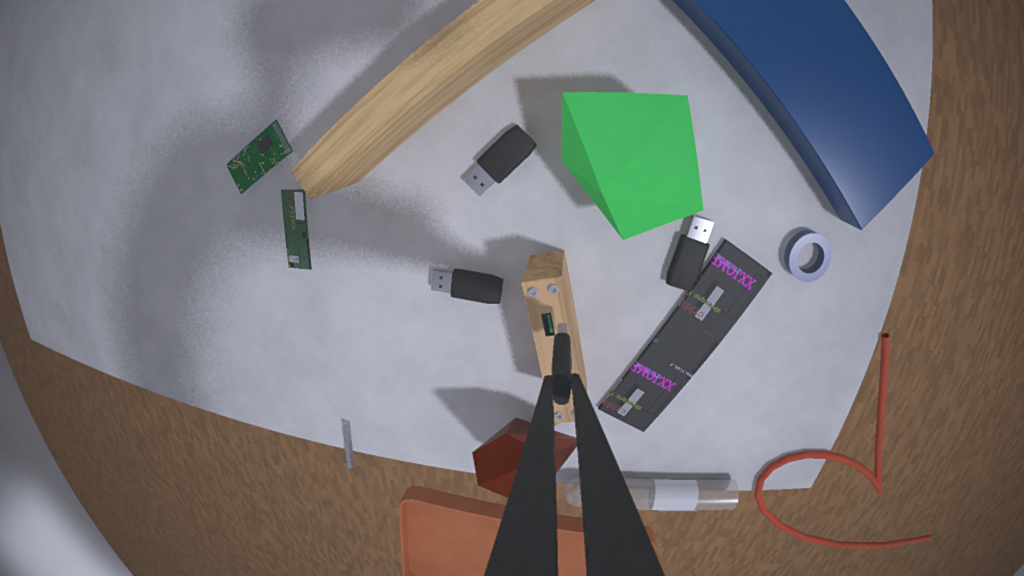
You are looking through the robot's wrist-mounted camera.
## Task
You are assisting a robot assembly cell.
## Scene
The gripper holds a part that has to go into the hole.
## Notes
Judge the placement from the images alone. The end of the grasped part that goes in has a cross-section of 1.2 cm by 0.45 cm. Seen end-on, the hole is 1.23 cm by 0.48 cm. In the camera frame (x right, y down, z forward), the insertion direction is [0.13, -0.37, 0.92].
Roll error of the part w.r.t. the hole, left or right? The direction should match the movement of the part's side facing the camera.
Right
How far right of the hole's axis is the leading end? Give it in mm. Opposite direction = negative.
7.7
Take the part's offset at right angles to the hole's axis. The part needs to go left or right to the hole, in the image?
Left
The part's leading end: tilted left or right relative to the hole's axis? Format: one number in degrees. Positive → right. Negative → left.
-1.0
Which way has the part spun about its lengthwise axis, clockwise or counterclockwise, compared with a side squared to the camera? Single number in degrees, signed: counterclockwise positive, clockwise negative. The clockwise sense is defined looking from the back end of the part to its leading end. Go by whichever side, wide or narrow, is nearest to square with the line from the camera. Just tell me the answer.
5.9
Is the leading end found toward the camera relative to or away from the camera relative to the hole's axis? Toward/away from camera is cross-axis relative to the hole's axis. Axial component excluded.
Toward
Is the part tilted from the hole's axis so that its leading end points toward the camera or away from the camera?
Toward
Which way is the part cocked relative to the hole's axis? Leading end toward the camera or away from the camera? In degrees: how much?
Toward, 4.1 deg
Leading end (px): (563, 334)
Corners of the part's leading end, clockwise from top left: (557, 323), (567, 322), (569, 345), (559, 345)
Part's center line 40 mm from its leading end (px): (560, 389)
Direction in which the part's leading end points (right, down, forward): [0.12, -0.43, 0.89]
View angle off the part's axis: 31.6 deg
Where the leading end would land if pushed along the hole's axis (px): (564, 322)
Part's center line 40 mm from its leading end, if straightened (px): (559, 383)
